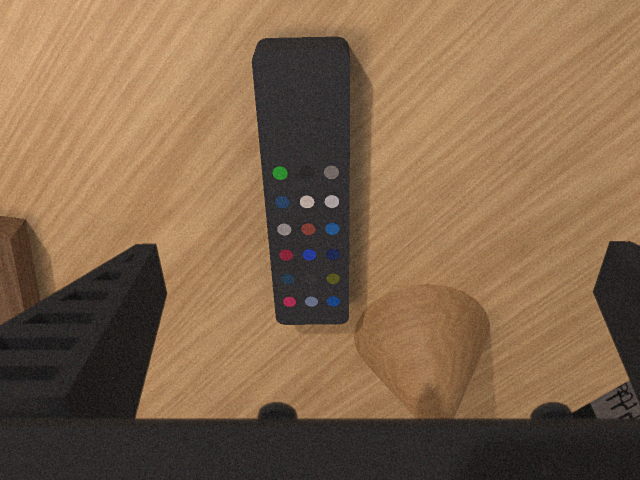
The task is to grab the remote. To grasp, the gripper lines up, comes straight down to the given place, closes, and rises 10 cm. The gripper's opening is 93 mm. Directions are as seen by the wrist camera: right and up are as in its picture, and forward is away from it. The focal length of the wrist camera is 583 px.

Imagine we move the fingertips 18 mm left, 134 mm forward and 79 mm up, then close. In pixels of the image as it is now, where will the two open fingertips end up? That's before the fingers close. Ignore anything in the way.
(202, 76) and (412, 73)

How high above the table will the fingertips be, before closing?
5 mm

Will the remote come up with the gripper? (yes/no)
yes

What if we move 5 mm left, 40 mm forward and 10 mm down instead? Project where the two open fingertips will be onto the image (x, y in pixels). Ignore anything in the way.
(182, 295) and (512, 294)

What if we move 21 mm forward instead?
(184, 265) and (560, 263)

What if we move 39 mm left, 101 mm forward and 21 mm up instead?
(132, 202) and (372, 201)

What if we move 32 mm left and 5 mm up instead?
(13, 245) and (449, 243)
